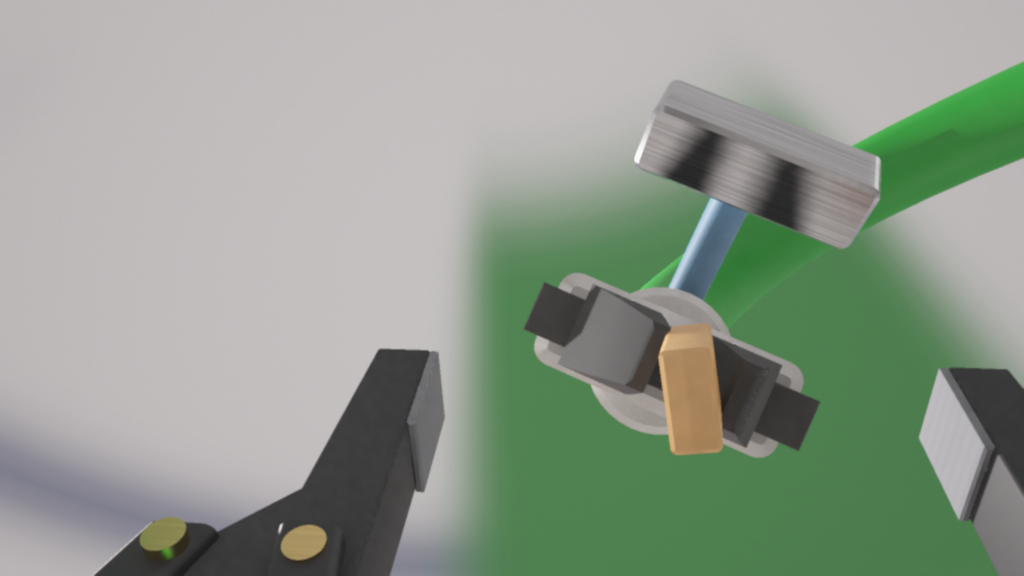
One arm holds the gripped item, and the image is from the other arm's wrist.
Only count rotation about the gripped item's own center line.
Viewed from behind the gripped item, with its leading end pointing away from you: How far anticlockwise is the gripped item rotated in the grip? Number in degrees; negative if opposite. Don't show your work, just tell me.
-30.8
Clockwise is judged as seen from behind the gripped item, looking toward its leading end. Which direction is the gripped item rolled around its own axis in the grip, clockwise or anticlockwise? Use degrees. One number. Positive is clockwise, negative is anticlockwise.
+30.8
